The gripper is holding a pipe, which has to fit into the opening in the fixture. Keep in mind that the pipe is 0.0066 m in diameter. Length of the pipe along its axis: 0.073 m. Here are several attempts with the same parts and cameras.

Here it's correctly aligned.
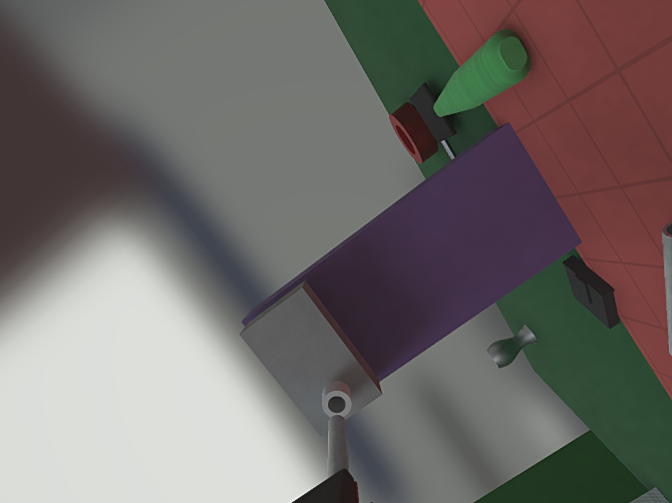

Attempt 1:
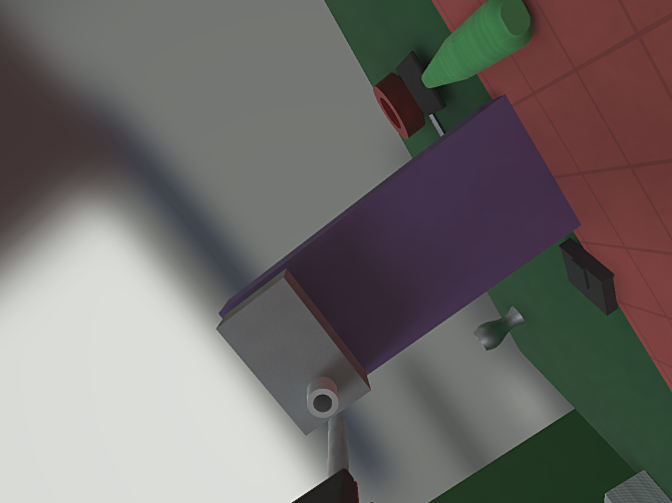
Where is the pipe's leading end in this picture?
[337, 423]

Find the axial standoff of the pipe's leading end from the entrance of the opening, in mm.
6.4 mm

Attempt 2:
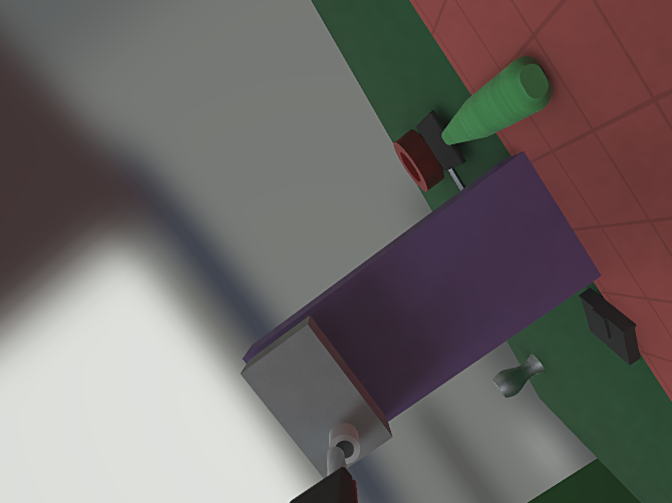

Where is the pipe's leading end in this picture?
[335, 455]

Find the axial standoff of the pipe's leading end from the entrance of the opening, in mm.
2.7 mm

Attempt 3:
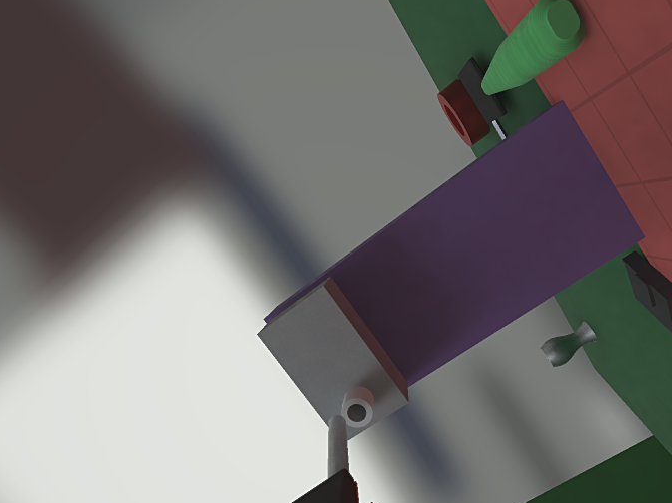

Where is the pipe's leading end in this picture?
[337, 423]

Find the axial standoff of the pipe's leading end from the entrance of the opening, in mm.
5.0 mm

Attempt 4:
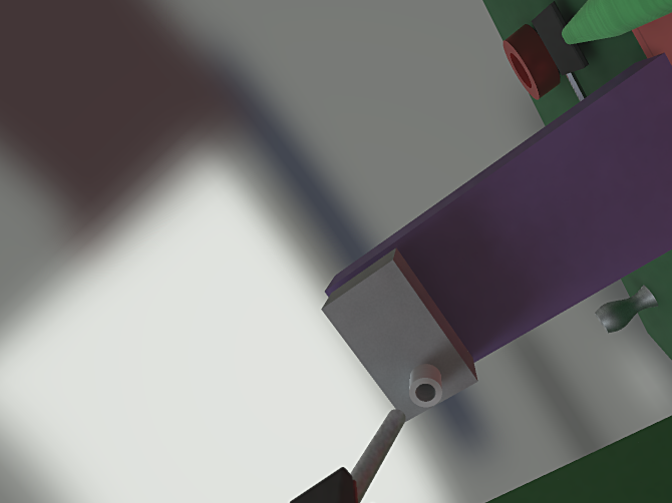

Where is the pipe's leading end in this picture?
[396, 417]

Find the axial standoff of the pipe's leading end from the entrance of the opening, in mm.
7.5 mm

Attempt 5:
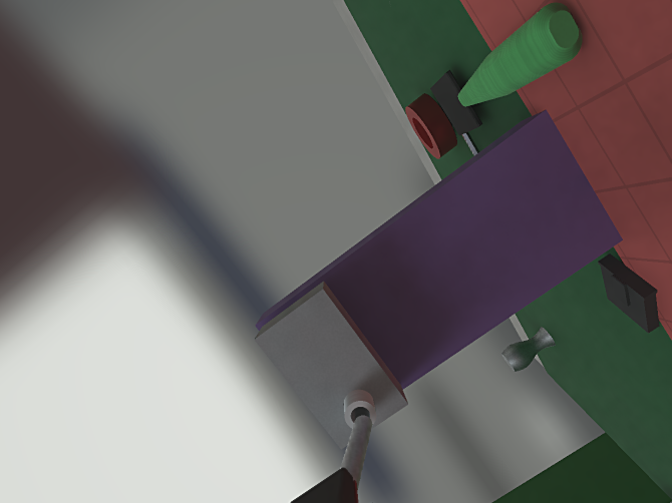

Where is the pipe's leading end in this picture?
[363, 423]

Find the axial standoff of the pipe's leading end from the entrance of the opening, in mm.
3.5 mm

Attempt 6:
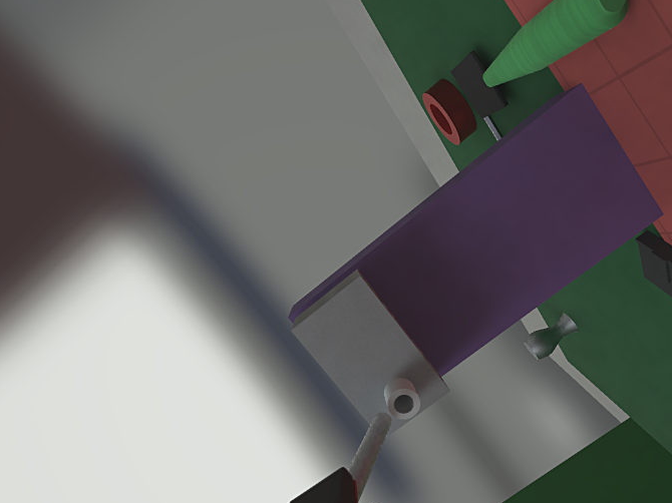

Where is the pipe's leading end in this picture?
[382, 420]

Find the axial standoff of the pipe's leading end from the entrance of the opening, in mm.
1.7 mm

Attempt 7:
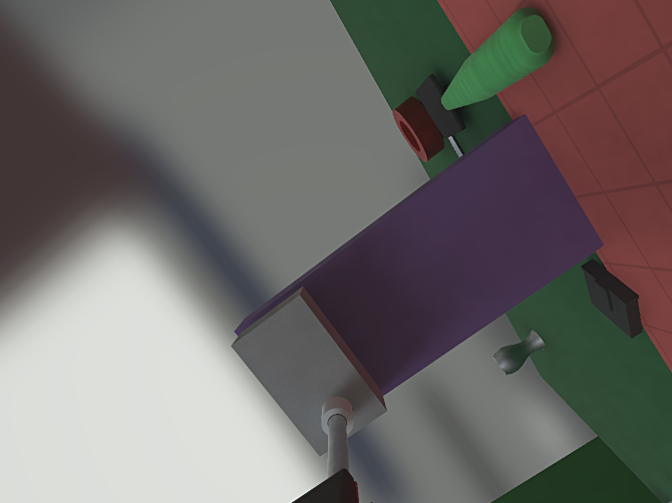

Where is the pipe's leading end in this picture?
[337, 423]

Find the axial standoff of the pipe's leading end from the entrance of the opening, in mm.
0.2 mm
